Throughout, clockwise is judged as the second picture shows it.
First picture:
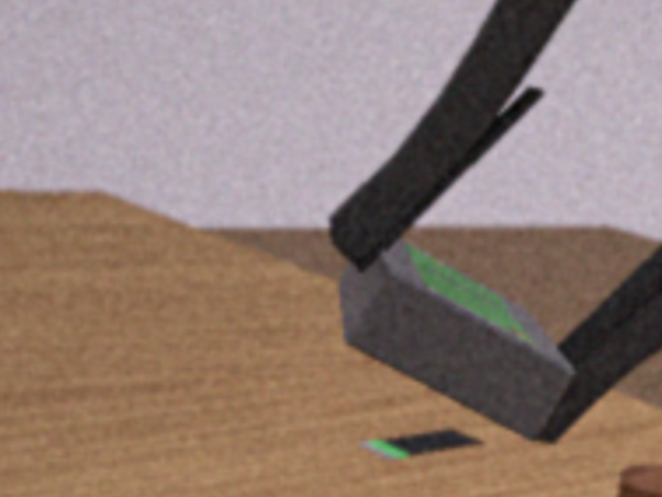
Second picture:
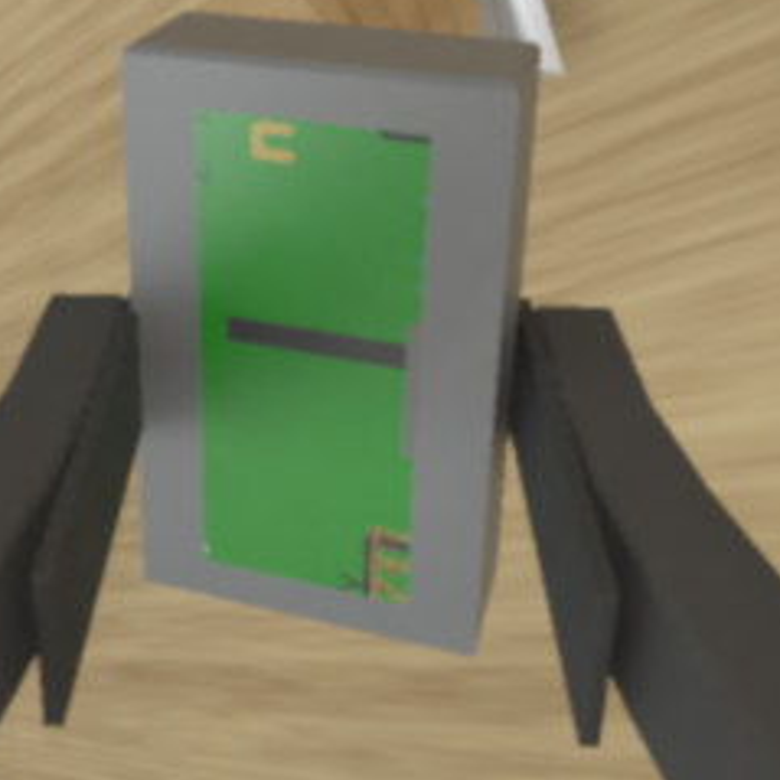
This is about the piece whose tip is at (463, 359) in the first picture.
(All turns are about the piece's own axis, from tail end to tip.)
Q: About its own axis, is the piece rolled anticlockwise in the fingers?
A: no
